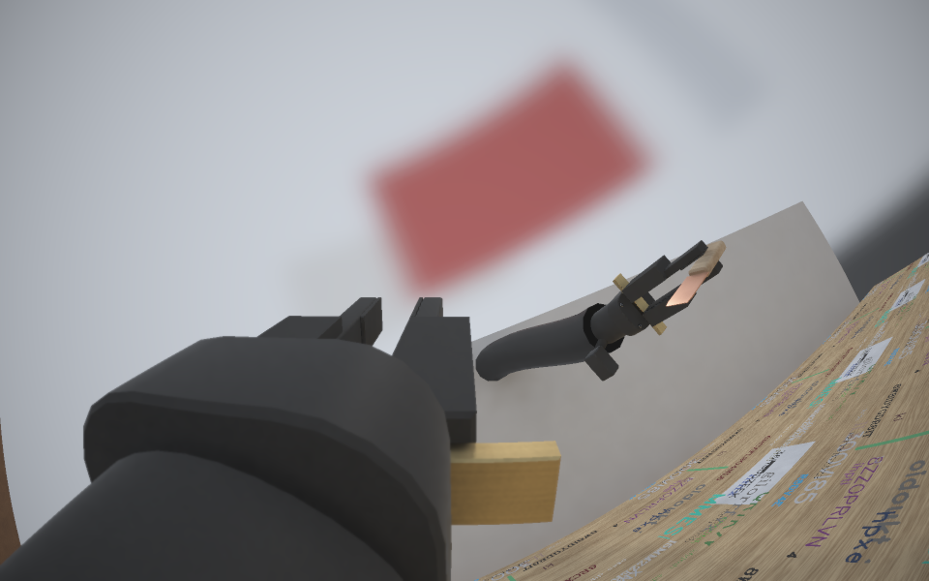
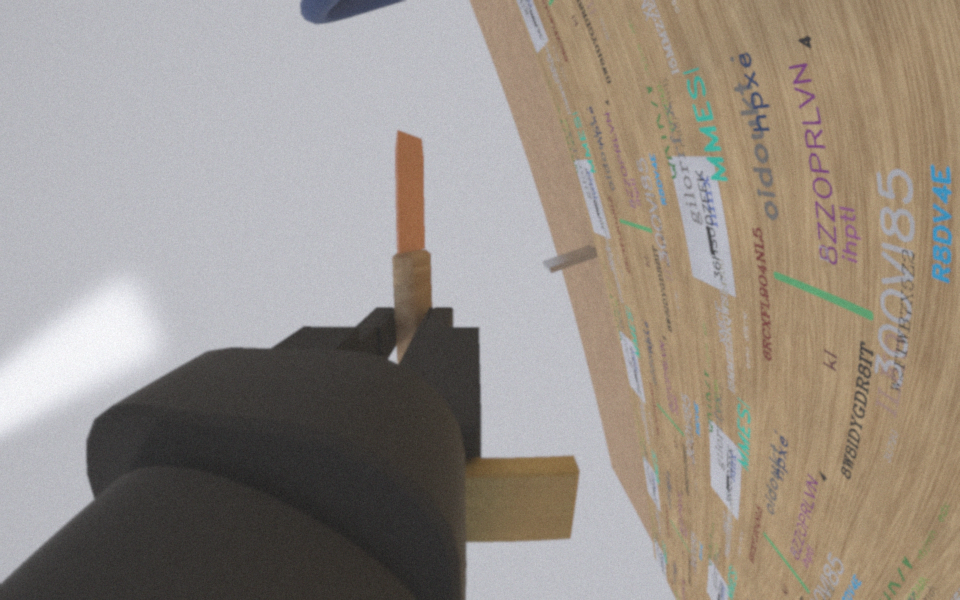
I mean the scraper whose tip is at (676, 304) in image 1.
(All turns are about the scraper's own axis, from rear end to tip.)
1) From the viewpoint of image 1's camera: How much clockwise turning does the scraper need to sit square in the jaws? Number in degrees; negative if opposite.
-17
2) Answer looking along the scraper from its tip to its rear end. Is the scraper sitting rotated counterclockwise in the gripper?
No
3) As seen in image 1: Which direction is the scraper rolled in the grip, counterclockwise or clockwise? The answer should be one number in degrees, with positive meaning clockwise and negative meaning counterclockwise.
17
